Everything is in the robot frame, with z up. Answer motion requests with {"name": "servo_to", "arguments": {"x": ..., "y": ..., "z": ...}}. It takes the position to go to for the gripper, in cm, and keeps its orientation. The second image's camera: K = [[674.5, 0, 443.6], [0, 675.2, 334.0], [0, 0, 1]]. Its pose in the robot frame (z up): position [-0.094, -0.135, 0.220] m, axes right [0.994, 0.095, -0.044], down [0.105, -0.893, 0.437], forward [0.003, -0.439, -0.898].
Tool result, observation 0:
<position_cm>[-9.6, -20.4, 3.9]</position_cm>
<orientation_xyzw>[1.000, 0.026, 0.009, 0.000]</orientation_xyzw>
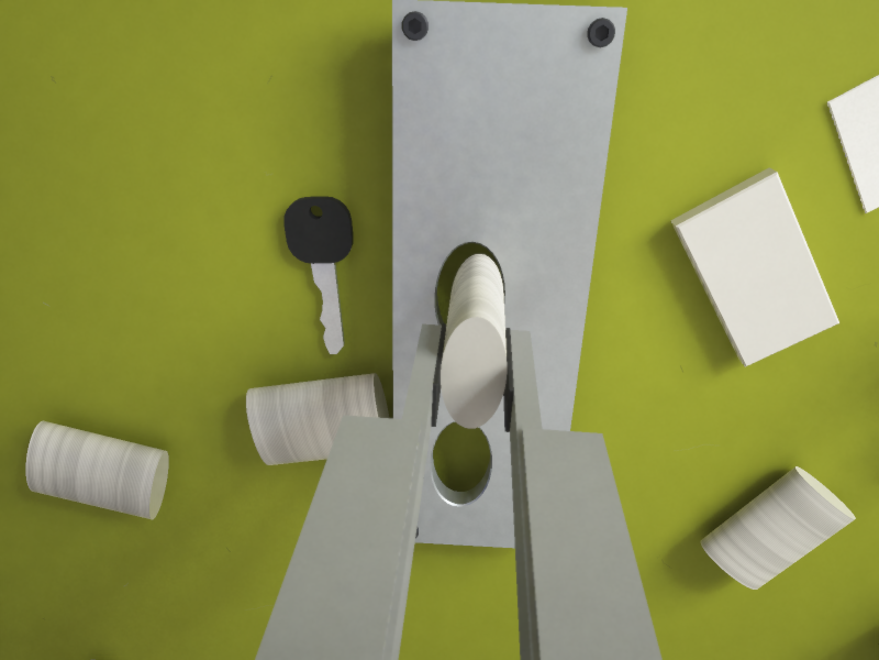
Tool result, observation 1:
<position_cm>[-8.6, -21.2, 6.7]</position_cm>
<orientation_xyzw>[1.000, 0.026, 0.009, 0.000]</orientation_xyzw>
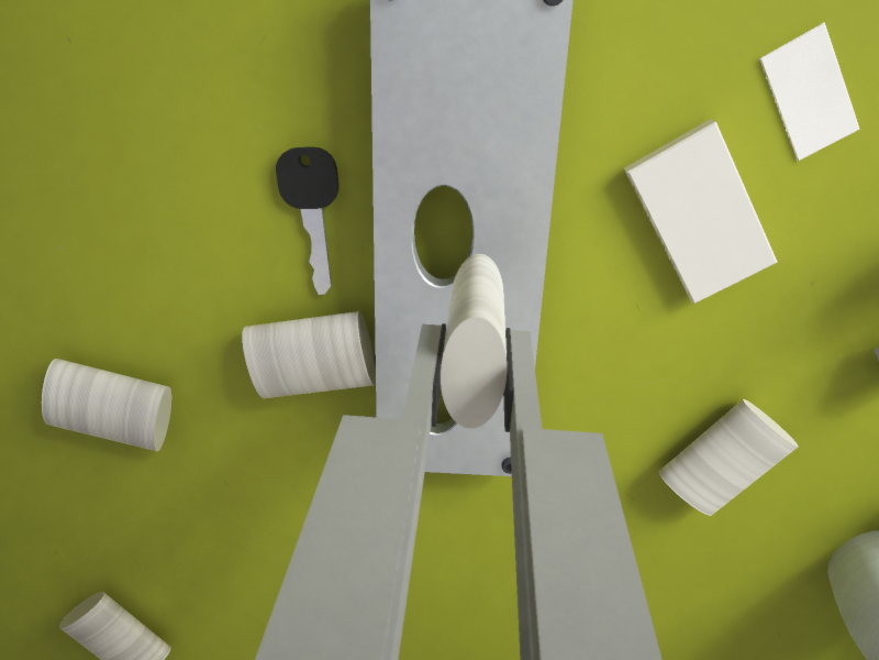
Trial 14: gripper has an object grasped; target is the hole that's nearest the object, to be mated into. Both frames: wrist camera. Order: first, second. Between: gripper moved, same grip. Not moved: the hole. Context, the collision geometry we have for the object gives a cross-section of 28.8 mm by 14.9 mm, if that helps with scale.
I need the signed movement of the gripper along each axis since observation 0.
[1.0, -0.8, 2.8]
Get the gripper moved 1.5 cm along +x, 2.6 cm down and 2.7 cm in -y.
{"name": "servo_to", "arguments": {"x": -7.1, "y": -23.9, "z": 4.1}}
